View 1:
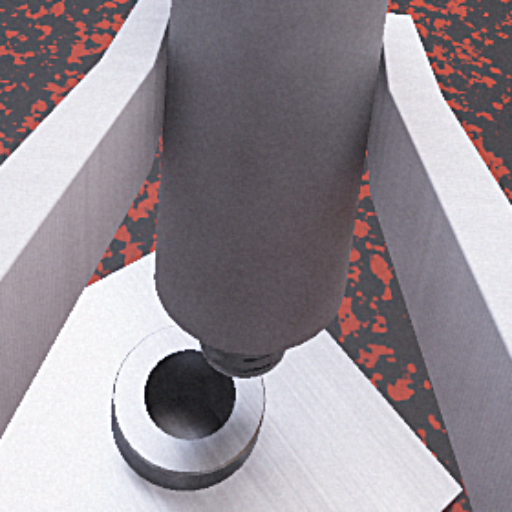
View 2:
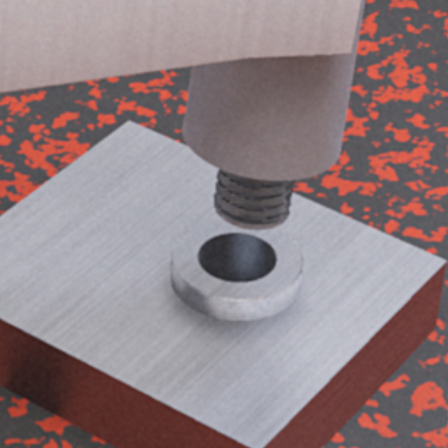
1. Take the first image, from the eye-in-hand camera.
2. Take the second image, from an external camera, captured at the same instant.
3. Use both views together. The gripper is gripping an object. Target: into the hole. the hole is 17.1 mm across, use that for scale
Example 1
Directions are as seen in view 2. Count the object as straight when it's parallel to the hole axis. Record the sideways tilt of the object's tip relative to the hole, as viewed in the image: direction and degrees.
Left, 4.5°
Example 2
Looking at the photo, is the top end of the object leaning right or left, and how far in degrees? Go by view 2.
Right, 4.5°
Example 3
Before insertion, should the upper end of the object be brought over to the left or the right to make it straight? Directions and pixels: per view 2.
left
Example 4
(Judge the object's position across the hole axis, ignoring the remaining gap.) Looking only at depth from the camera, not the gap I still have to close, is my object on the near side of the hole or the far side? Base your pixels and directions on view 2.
It's on the near side.
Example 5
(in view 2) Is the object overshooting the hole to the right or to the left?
right
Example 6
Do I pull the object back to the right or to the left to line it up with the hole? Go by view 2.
left
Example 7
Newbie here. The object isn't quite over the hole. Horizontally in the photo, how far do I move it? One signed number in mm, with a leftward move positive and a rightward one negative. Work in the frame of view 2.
+2.2 mm
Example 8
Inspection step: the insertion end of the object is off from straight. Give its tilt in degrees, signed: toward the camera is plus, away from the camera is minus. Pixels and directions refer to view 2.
5.7°
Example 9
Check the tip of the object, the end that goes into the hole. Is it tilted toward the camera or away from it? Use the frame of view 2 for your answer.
Toward the camera
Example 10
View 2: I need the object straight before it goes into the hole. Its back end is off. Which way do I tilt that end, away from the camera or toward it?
Toward the camera.
